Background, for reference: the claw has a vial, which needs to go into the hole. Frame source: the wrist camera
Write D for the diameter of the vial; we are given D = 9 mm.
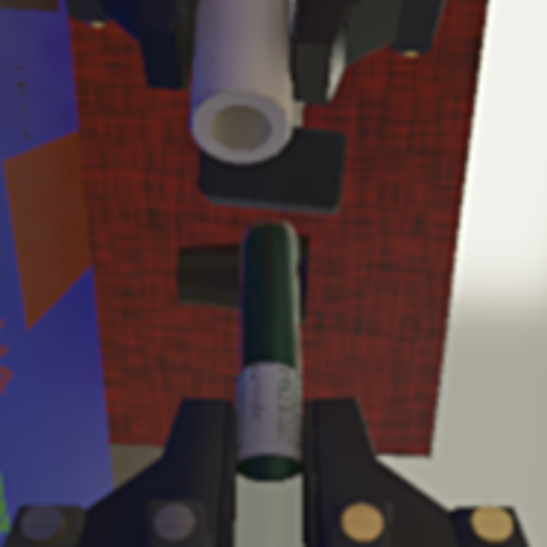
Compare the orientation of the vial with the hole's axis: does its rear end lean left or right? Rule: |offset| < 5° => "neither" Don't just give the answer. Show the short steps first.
Tip at (268, 235)
50 mm back along its center line: (269, 531)
If it were straight, that would be at (267, 545)
The difference has a component of 0.5 px right
At about 7.68 px/mm, that's 0.5 / 7.68 = 0.1 mm
Its rear end leans asin(0.1 / 50) = 0° that way
So: neither
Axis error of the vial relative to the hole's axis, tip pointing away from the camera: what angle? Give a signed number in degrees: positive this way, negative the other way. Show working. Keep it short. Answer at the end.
Tip at (268, 235)
50 mm back along its center line: (269, 531)
If it were straight, that would be at (267, 545)
The difference has a component of 10.9 px towards the camera
At about 1.88 px/mm, that's 10.9 / 1.88 = 5.8 mm
Its rear end leans asin(5.8 / 50) = 7° that way, so its tip points away from the camera
So: +7
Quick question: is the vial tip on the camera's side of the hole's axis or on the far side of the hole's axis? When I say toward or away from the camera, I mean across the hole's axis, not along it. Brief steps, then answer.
Tip at (268, 235), hole at (240, 128)
Gap along the axis ≈ 20.3 mm
Pushed straight in, it lands at (268, 137)
Its miss has a component of 7.3 px away from the camera
Scale that way ≈ 4.38 px/mm
Offset = 7.3 / 4.38 = 1.7 mm
So: Far side
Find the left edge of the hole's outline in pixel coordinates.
(209, 127)
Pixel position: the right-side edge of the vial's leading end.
(293, 236)
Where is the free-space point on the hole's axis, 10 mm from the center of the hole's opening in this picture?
(239, 176)
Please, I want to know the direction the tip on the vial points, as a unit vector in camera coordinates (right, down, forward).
[-0.02, -0.87, 0.49]
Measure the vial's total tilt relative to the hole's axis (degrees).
7°
